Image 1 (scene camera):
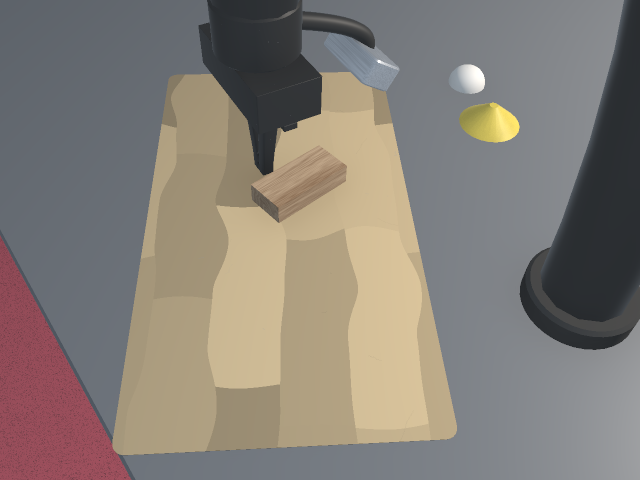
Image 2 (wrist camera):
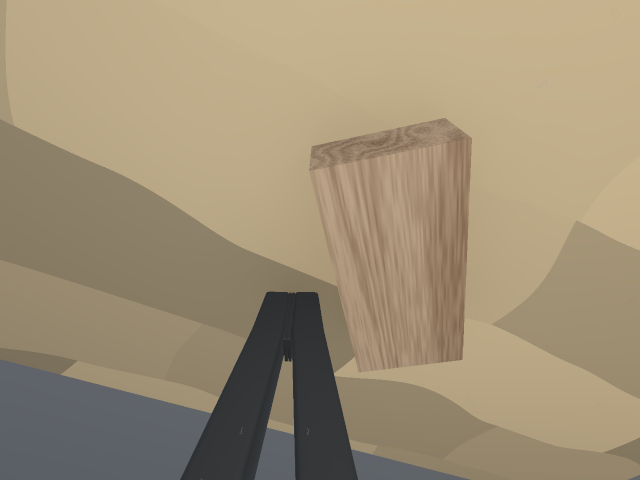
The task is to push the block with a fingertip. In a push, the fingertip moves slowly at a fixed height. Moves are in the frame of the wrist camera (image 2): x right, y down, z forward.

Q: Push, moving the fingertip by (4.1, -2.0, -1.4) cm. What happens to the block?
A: It slides along with almost no turn.

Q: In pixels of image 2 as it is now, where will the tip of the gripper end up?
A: (419, 248)
